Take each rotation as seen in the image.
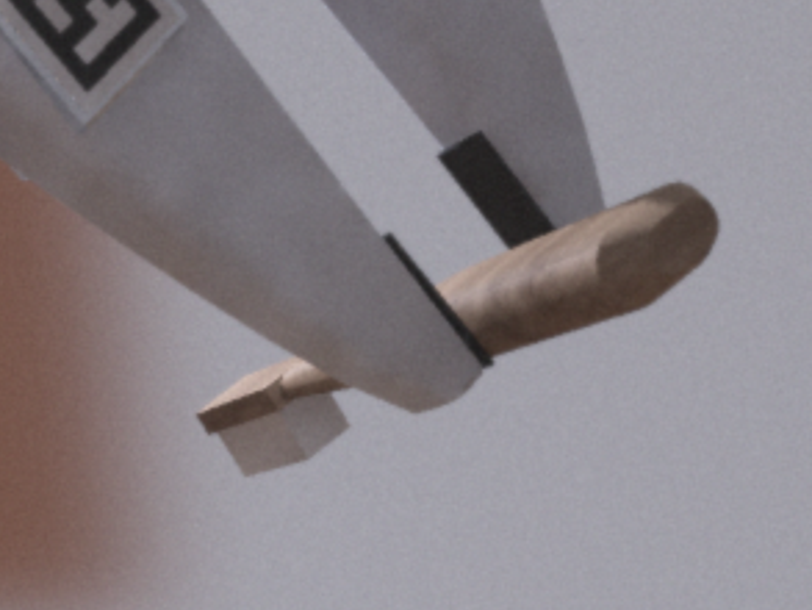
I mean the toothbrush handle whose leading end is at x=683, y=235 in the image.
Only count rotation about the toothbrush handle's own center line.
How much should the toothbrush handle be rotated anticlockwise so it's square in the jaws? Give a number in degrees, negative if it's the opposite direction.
10

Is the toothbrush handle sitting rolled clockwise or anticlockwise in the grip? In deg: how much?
Clockwise, 10°
